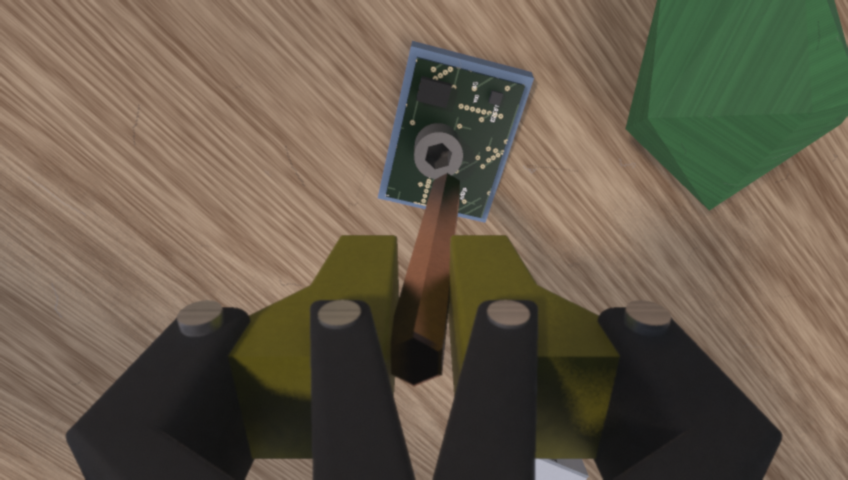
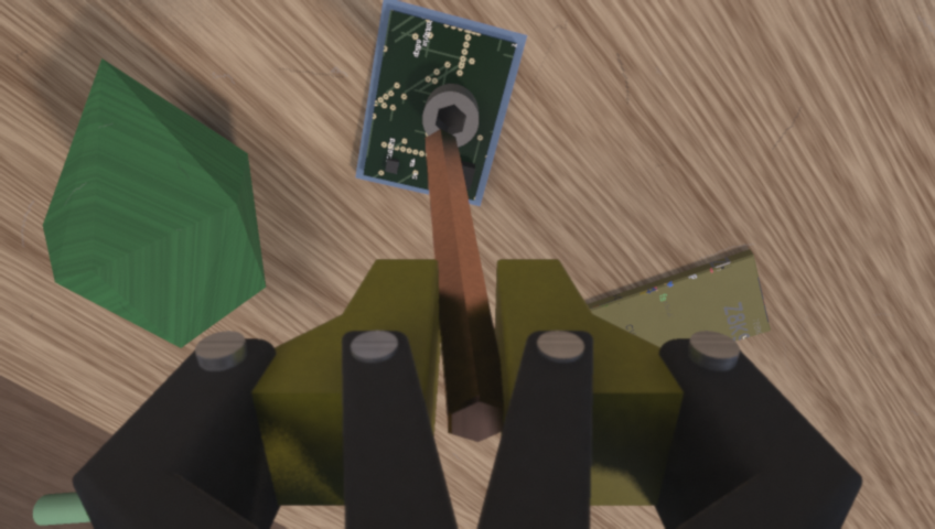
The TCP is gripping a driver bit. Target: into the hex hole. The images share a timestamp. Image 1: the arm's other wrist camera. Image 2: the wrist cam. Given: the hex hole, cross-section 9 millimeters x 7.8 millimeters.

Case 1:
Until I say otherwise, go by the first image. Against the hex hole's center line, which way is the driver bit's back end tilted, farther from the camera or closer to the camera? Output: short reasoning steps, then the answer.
Leading end at (447, 187)
50 mm back along its center line: (432, 261)
If it were straight, that would be at (457, 289)
The difference has a component of 28.0 px closer to the camera
At about 4.74 px/mm, that's 28.0 / 4.74 = 5.9 mm
Its back end leans asin(5.9 / 50) = 7° that way, so its leading end points farther from the camera
Answer: Closer
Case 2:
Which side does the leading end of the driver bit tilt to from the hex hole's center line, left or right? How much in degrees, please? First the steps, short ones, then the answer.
Leading end at (447, 187)
50 mm back along its center line: (432, 261)
If it were straight, that would be at (457, 289)
The difference has a component of 22.4 px left
At about 5.57 px/mm, that's 22.4 / 5.57 = 4.0 mm
Its back end leans asin(4.0 / 50) = 5° that way, so its leading end points right
Answer: Right, 5 degrees
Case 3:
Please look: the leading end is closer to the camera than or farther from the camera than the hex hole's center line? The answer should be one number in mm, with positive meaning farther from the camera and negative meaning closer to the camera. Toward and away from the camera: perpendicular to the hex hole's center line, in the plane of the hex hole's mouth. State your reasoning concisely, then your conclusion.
The first image: leading end at (447, 187), hex hole at (438, 156)
The second image: leading end at (440, 144), hex hole at (450, 120)
Let g be the gap along the axis, d the offset away from the first image's camera, and s the offset to the right in the first image
s ≈ 1.6 mm
In the first image it looks 8.3 mm out along the axis: 0.31 g + 0.95 d - 0.02 s = 8.3
In the second image it looks 5.7 mm out along the axis: 0.24 g - 0.95 d + 0.21 s = 5.7
Solving: g = 24.9 mm, d = 0.6 mm
Answer: 0.6
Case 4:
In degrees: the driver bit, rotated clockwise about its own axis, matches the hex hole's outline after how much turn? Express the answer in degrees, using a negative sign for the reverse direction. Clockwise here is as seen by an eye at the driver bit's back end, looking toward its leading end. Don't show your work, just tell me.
14
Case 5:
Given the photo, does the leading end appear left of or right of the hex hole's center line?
Right
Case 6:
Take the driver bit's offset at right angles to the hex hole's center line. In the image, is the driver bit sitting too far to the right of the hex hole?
Yes
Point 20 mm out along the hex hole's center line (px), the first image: (440, 179)
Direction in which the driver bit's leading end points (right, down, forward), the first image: [0.09, -0.36, 0.93]
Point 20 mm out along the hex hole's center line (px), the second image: (448, 141)
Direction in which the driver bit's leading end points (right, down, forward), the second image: [-0.09, -0.57, 0.82]
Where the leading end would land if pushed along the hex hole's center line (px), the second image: (444, 118)
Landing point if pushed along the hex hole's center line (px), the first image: (443, 157)
